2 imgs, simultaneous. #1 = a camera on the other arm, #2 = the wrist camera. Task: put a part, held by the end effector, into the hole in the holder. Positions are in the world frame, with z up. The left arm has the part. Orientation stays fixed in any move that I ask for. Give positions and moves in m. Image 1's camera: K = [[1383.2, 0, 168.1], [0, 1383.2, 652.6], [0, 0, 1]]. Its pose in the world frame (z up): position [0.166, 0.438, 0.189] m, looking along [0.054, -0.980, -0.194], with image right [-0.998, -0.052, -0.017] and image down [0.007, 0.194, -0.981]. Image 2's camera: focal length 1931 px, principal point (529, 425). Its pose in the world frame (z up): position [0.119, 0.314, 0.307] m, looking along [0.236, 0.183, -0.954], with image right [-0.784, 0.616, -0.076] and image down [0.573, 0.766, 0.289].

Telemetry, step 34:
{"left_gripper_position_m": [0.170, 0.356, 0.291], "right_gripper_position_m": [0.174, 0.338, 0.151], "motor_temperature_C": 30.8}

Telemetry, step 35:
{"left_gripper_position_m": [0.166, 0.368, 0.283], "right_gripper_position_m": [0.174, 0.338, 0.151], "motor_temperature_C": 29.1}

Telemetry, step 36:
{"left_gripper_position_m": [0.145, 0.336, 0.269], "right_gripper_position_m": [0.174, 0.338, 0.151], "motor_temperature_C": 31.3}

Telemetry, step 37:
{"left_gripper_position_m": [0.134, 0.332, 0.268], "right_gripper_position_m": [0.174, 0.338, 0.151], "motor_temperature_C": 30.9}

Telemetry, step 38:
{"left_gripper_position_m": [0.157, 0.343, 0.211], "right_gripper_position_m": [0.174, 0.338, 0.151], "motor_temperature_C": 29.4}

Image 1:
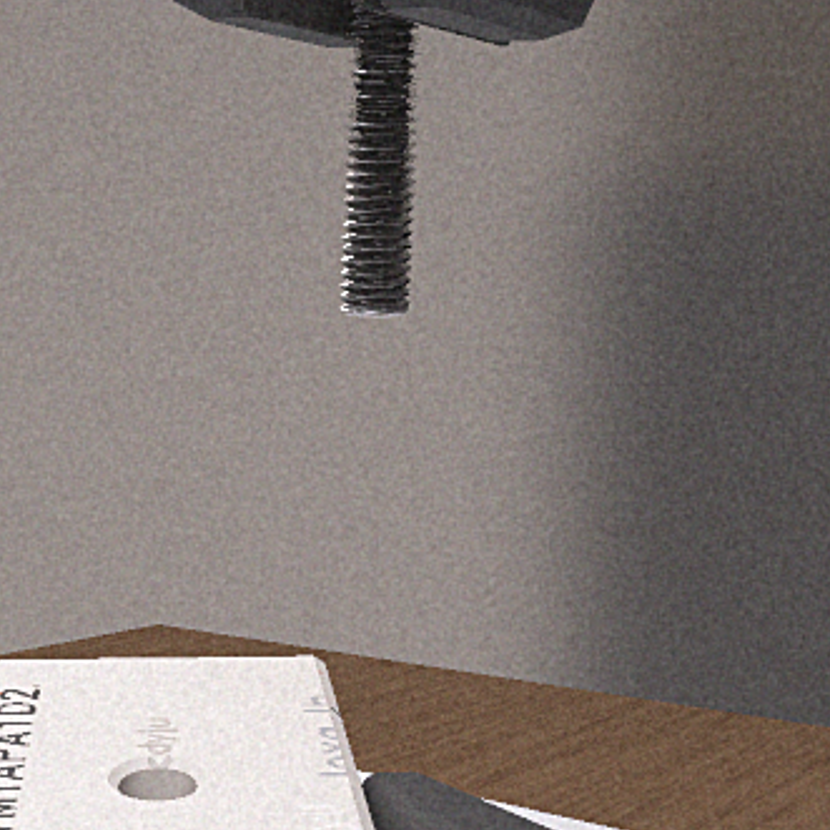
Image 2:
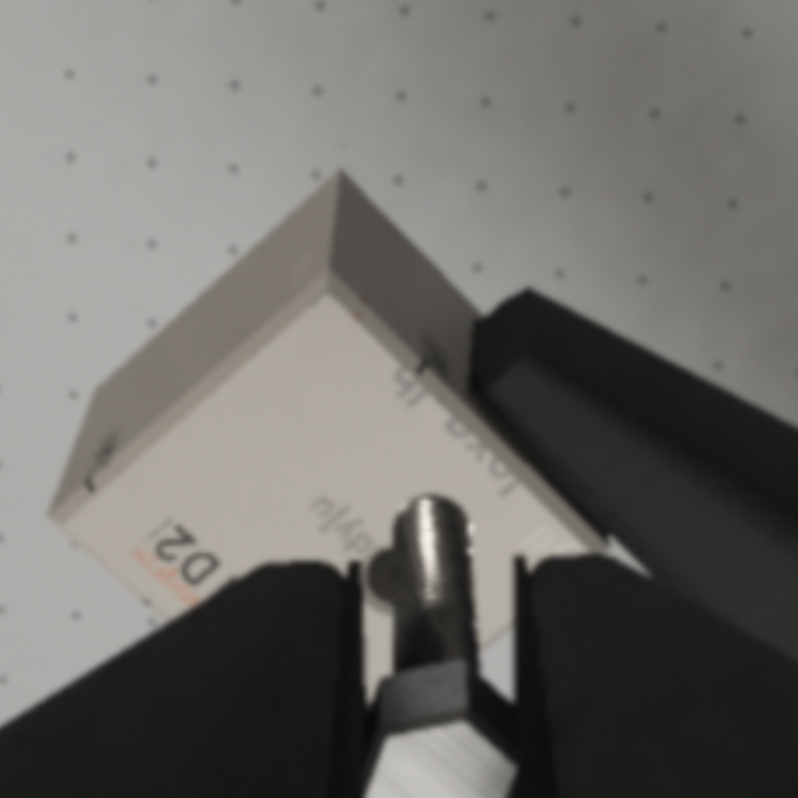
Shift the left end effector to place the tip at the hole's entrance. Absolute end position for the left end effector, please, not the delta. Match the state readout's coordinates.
[0.172, 0.351, 0.180]
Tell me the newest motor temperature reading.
29.4 C
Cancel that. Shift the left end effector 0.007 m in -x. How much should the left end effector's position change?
[-0.007, 0.000, 0.000]
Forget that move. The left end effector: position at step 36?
[0.145, 0.336, 0.269]
